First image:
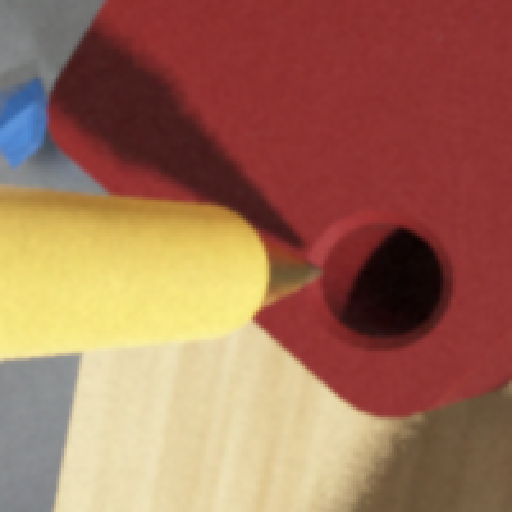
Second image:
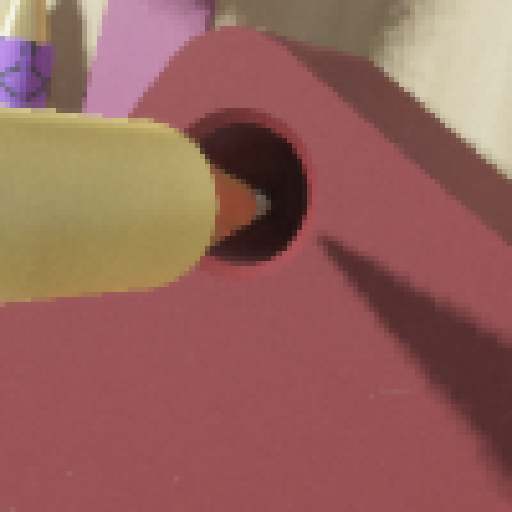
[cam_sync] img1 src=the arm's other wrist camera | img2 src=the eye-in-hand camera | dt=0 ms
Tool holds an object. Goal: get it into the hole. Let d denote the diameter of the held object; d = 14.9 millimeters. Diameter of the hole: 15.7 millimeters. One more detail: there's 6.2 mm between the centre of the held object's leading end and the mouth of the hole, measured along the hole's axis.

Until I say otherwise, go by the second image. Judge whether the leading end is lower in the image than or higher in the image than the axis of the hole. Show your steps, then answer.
Leading end at (263, 204), hole at (237, 194)
Gap along the axis ≈ 6.2 mm
Pushed straight in, it lands at (283, 204)
Its miss has a component of 10.3 px toward the bottom of the picture
Scale that way ≈ 9.25 px/mm
Offset = 10.3 / 9.25 = 1.1 mm
Final answer: Lower

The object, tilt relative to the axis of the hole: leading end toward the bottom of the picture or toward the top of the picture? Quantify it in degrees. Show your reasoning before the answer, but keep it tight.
Leading end at (263, 204)
50 mm back along its center line: (54, 204)
If it were straight, that would be at (54, 204)
The difference has a component of 0.0 px toward the top of the picture
At about 12.5 px/mm, that's 0.0 / 12.5 = 0.0 mm
Its rear end leans asin(0.0 / 50) = 0° that way
Final answer: 0 degrees

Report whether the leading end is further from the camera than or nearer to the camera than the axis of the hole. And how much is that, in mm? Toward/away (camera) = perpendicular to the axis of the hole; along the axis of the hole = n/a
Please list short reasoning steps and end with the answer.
The second image: leading end at (263, 204), hole at (237, 194)
The first image: leading end at (316, 272), hole at (375, 280)
Let g be the gap along the axis, d the offset away from the second image's camera, and s the offset downward in the second image
s ≈ 1.1 mm
In the second image it looks -2.8 mm out along the axis: 0.36 g + 0.93 d - 0.01 s = -2.8
In the first image it looks 7.0 mm out along the axis: 0.32 g - 0.95 d - 0.03 s = 7.0
Solving: g = 6.1 mm, d = -5.4 mm
Final answer: 5.4 mm nearer
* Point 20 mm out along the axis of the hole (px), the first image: (316, 281)
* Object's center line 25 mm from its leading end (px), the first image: (231, 272)
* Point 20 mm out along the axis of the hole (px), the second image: (166, 193)
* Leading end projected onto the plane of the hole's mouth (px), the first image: (334, 272)

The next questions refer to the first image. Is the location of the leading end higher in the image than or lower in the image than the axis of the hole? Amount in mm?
1.2 mm higher
